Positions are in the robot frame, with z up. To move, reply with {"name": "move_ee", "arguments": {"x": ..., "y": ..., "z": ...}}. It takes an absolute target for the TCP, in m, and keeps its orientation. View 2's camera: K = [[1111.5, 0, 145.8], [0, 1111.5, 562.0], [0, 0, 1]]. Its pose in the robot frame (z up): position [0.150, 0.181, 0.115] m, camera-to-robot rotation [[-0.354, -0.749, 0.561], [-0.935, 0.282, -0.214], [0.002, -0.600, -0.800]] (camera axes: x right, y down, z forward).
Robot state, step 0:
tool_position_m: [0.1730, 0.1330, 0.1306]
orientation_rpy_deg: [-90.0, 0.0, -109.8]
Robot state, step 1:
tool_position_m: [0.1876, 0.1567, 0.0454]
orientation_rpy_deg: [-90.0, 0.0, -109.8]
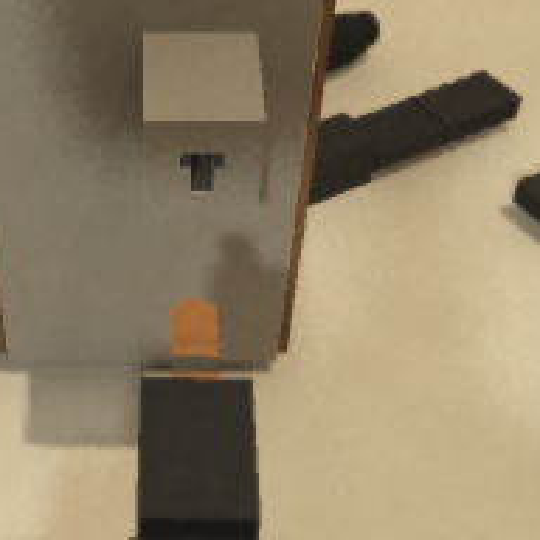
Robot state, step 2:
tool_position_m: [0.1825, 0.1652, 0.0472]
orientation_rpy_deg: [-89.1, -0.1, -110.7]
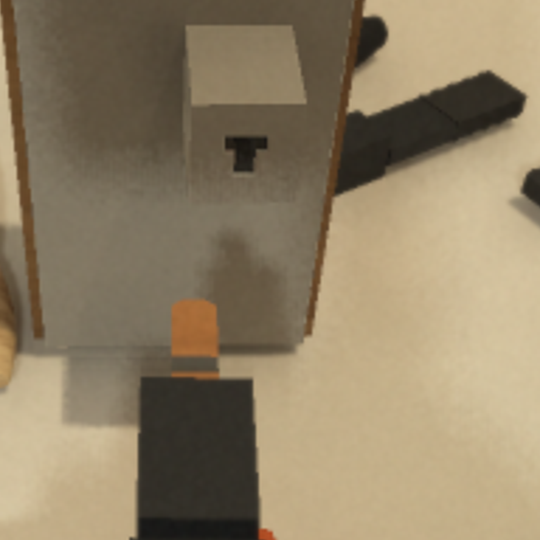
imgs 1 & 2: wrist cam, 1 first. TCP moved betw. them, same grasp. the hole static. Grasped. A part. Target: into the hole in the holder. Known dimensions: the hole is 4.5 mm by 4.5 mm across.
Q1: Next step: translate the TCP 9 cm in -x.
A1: {"name": "move_ee", "arguments": {"x": 0.0925, "y": 0.1652, "z": 0.0472}}
